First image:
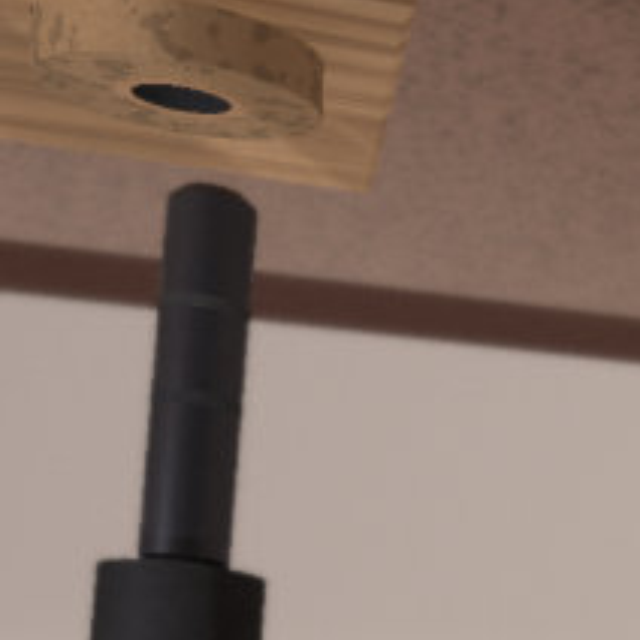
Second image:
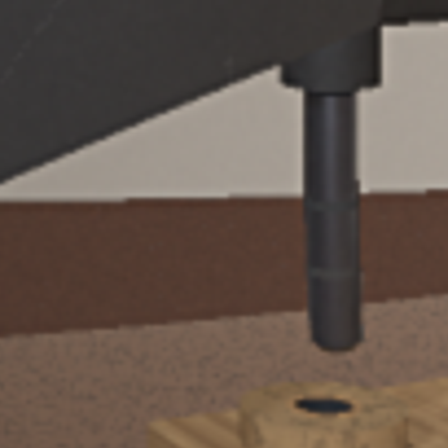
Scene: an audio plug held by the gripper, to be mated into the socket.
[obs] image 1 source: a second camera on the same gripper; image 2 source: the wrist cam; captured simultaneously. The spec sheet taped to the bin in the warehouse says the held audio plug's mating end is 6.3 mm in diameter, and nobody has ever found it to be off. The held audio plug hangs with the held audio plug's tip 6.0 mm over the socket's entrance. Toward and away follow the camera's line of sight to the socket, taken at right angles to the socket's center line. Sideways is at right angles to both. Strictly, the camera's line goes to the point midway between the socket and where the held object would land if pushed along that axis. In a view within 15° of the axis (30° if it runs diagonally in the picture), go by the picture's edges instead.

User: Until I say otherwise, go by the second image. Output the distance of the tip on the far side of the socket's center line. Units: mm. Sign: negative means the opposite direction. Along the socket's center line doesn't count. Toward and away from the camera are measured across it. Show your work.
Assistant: The second image: tip at (337, 346), socket at (324, 405)
The first image: tip at (214, 194), socket at (181, 98)
Let g be the gap along the axis, d the offset away from the second image's camera, and s the offset to the right in the second image
s ≈ 1.5 mm
In the second image it looks 6.8 mm out along the axis: 0.96 g + 0.29 d = 6.8
In the first image it looks 2.3 mm across the axis (right is positive): 0.85 d - 0.53 s = 2.3
Solving: g = 6.0 mm, d = 3.6 mm
Answer: 3.6

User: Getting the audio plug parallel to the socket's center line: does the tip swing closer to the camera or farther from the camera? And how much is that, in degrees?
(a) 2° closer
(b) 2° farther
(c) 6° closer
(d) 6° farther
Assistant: c

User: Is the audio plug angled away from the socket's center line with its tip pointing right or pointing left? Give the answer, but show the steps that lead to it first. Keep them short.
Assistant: Tip at (337, 346)
30 mm back along its center line: (330, 82)
If it were straight, that would be at (346, 80)
The difference has a component of 16.2 px left
At about 8.87 px/mm, that's 16.2 / 8.87 = 1.8 mm
Its rear end leans asin(1.8 / 30) = 3° that way, so its tip points right
Answer: Right
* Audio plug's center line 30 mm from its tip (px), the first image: (182, 573)
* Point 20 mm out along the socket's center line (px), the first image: (176, 364)
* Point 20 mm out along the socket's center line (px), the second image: (326, 228)
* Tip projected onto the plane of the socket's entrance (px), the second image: (337, 397)
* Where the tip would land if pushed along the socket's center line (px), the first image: (215, 116)

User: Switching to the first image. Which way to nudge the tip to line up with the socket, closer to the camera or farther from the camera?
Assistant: Closer

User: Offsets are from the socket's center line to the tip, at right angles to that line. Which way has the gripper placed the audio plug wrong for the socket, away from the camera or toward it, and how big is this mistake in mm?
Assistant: Away from the camera, 3.3 mm.
